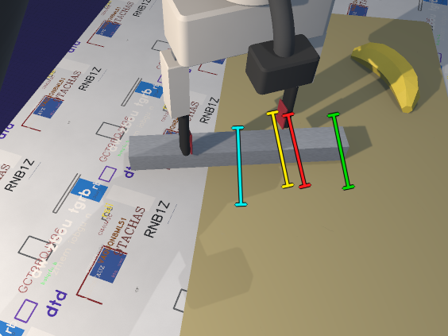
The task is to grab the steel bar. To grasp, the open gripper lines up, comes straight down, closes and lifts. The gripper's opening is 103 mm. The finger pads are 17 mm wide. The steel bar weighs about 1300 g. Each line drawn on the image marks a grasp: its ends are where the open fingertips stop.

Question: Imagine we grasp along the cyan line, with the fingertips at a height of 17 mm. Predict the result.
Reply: It's held firmly, and lifts cleanly.
